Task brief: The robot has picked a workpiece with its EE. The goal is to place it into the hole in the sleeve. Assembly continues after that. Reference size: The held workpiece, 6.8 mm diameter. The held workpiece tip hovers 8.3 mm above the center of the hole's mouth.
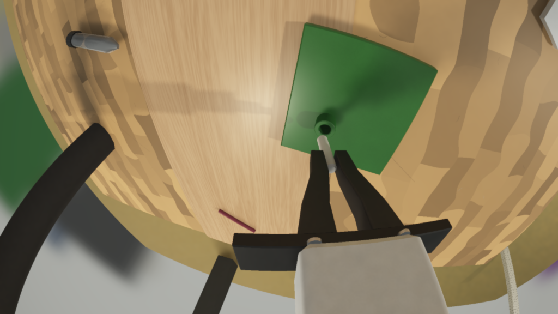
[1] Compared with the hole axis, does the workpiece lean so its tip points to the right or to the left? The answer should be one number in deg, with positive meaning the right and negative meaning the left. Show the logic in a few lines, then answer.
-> Tip at (321, 138)
30 mm back along its center line: (330, 166)
If it were straight, that would be at (315, 170)
The difference has a component of 13.7 px to the right
At about 1.77 px/mm, that's 13.7 / 1.77 = 7.7 mm
Its rear end leans asin(7.7 / 30) = 15° that way, so its tip points to the left
Answer: -15
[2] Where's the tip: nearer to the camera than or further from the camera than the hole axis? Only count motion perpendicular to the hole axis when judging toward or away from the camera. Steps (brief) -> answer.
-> Tip at (321, 138), hole at (324, 129)
Gap along the axis ≈ 8.3 mm
Pushed straight in, it lands at (323, 131)
Its miss has a component of 2.1 px further from the camera
Scale that way ≈ 1.18 px/mm
Offset = 2.1 / 1.18 = 1.8 mm
Answer: further
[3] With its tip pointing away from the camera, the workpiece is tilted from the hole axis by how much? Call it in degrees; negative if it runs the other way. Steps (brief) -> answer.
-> Tip at (321, 138)
30 mm back along its center line: (330, 166)
If it were straight, that would be at (315, 170)
The difference has a component of 4.5 px nearer to the camera
At about 1.27 px/mm, that's 4.5 / 1.27 = 3.5 mm
Its rear end leans asin(3.5 / 30) = 7° that way, so its tip points further from the camera
Answer: +7
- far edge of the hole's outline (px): (323, 134)
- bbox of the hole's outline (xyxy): [318, 124, 330, 134]
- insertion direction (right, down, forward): [0.26, -0.65, 0.71]
